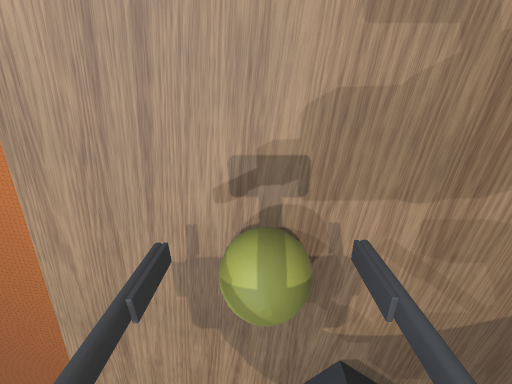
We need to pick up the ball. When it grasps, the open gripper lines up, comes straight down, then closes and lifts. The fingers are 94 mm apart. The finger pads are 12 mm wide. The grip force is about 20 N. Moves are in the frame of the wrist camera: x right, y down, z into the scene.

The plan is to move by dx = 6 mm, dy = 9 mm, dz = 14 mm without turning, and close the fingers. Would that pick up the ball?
No
